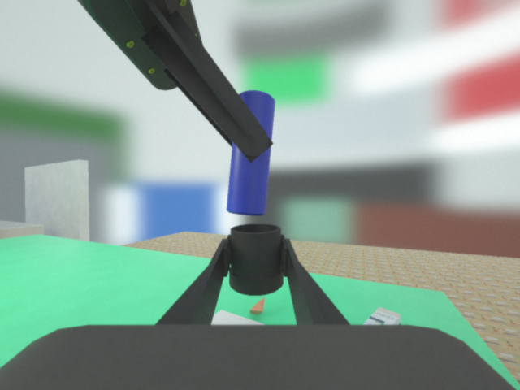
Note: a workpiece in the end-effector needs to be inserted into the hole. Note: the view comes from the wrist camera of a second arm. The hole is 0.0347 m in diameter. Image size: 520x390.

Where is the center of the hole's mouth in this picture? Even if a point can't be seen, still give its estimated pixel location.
(255, 227)

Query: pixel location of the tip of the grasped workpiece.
(245, 213)

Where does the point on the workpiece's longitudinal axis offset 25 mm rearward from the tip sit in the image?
(248, 181)

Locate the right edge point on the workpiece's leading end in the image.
(262, 215)

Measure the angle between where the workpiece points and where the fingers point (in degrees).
45.3

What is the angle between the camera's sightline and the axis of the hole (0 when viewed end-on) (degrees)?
79.1

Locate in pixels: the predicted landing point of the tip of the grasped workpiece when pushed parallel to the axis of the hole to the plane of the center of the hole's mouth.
(245, 227)

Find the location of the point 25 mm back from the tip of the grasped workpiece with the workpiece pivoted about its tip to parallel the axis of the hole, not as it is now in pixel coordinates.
(245, 181)

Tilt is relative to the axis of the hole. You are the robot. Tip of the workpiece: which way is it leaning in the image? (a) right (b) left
b

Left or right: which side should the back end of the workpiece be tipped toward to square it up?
Left

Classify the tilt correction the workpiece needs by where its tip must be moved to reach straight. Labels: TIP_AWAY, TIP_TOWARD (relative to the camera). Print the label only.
TIP_AWAY

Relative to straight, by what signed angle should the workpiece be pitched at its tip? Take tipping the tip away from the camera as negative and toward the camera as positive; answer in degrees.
-2.3°

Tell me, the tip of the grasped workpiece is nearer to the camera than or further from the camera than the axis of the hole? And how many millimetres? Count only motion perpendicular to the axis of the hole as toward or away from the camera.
Unclear from this view: somewhere between 3.0 mm nearer and 14.0 mm further. A closer look or another angle would help.
